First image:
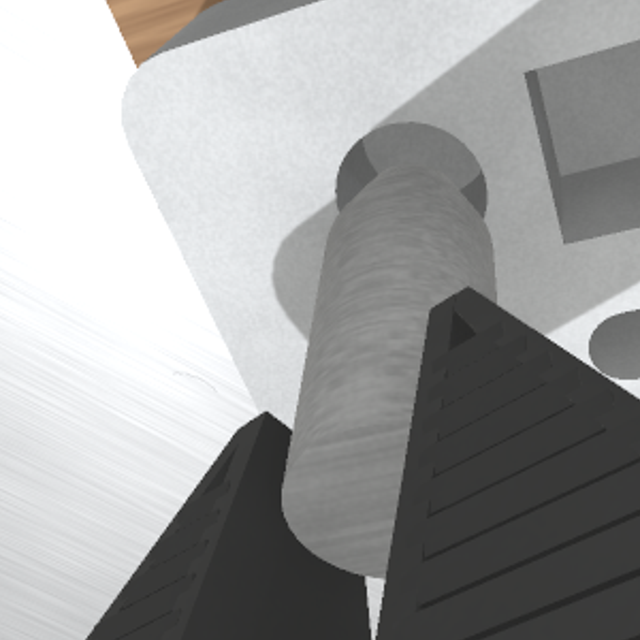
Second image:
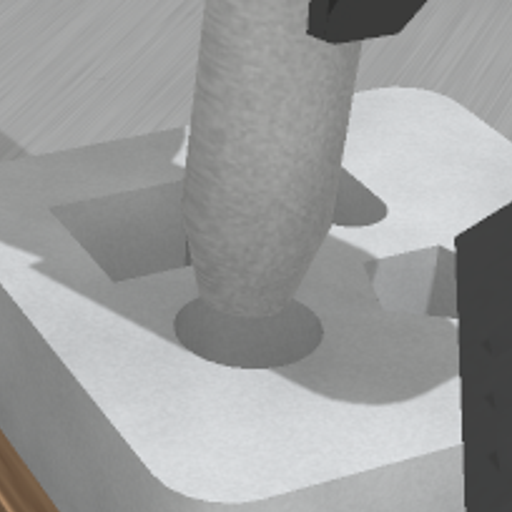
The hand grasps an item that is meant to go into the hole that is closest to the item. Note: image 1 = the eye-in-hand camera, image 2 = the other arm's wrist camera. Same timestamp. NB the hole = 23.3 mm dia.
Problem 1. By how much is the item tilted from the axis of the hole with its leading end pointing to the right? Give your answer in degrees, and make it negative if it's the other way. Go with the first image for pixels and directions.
-5.8
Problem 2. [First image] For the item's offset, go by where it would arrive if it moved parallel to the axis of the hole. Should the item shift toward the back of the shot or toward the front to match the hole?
Toward the back
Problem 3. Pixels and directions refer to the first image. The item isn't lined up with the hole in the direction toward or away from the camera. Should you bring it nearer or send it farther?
Farther
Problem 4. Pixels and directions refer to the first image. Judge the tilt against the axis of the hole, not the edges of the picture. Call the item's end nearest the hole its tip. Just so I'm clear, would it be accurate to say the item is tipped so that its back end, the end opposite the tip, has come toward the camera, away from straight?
No
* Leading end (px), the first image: [411, 206]
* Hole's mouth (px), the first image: [410, 197]
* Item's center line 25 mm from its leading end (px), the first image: [406, 305]
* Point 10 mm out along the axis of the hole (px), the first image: [403, 226]
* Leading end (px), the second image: [244, 296]
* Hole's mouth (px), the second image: [248, 327]
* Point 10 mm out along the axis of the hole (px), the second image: [252, 271]
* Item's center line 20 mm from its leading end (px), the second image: [261, 173]
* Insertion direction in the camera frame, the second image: [-0.02, 0.77, 0.64]
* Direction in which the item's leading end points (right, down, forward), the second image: [-0.09, 0.82, 0.56]
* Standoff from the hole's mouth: 5 mm
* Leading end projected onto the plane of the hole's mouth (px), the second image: [242, 325]
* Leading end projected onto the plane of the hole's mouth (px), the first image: [415, 192]
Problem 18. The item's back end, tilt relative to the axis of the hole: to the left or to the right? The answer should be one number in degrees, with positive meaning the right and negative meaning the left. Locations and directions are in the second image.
3.9
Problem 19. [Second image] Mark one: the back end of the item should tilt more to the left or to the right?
left
